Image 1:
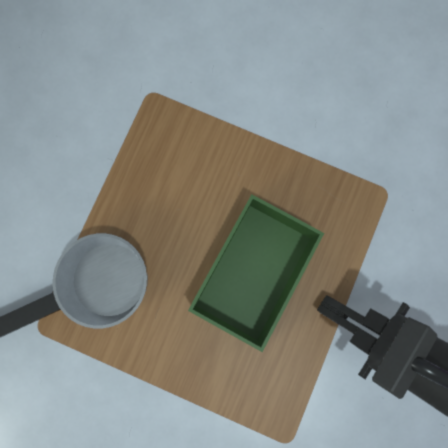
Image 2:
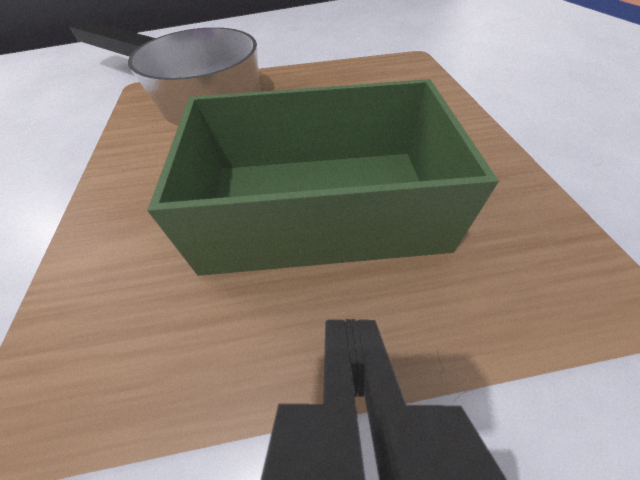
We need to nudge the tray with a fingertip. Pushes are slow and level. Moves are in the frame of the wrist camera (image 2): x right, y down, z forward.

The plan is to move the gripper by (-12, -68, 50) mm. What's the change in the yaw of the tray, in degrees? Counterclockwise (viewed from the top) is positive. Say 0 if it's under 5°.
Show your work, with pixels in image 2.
The push goes from (350, 332) to (322, 202).
In image 2, it goes mostly up.
The center of mass is at (319, 181). Projected to the push's height, it's at (319, 190).
The push's line passes through the center of mass.
Pushing up, through the center of mass, slides it with almost no turn.
Answer: 0
